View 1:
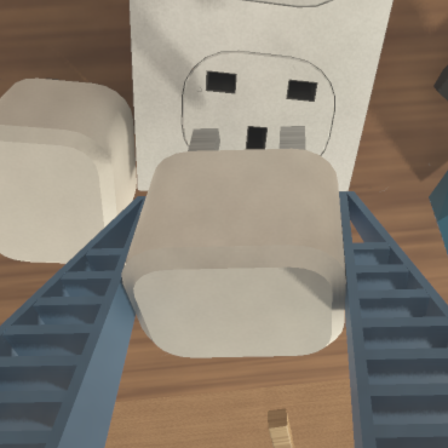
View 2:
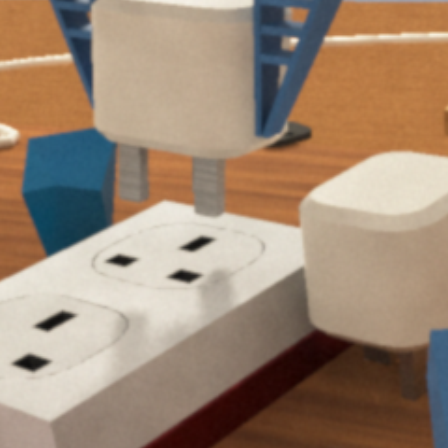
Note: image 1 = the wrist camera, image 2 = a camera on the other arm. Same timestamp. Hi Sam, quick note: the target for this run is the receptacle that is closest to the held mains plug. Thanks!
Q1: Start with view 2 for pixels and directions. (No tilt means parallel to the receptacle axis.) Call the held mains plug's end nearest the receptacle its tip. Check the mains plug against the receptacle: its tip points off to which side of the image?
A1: Left
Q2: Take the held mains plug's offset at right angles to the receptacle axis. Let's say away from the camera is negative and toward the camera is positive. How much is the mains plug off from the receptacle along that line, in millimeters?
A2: -4.0 mm
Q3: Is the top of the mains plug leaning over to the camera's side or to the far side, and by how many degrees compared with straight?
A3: To the far side, 3 degrees.
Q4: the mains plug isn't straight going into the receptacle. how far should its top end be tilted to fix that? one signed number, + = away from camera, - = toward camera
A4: -3°
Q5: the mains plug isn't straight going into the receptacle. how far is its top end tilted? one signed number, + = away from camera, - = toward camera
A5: +3°
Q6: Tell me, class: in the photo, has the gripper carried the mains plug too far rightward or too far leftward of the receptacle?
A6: It has carried it too far rightward.
